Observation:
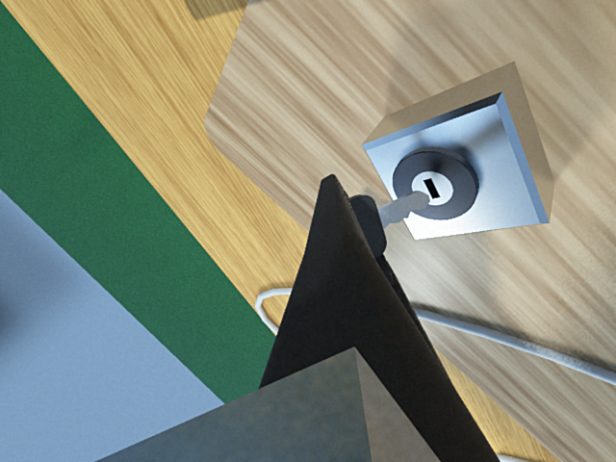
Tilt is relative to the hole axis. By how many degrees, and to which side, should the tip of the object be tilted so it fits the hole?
31° to the left
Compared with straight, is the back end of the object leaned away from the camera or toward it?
Away from the camera
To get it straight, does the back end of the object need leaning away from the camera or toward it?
Toward the camera
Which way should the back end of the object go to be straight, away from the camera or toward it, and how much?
Toward the camera, 7 degrees.
